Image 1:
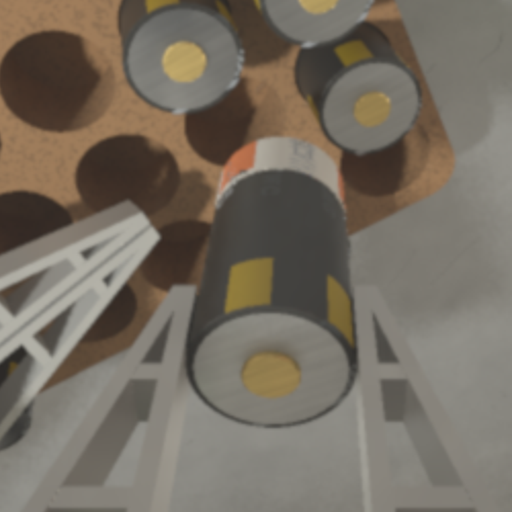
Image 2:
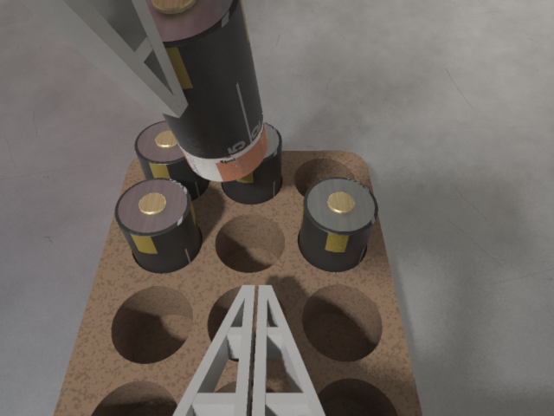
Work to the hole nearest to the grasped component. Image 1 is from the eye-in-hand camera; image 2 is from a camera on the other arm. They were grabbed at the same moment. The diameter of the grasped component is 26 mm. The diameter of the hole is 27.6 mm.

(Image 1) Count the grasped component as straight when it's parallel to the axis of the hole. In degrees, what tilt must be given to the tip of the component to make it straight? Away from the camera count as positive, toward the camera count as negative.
-3.9°
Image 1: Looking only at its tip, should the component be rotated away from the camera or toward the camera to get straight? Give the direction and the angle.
Toward the camera, 3.9°
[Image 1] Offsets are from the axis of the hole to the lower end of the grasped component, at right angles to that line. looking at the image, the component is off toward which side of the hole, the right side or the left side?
the right side
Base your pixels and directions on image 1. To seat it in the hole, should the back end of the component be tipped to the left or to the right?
right
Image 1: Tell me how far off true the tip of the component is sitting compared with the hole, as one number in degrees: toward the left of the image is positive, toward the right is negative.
-12.5°
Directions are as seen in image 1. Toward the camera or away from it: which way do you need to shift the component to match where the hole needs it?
Away
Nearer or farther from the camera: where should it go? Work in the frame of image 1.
farther
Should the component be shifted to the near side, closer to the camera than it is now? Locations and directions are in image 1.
No
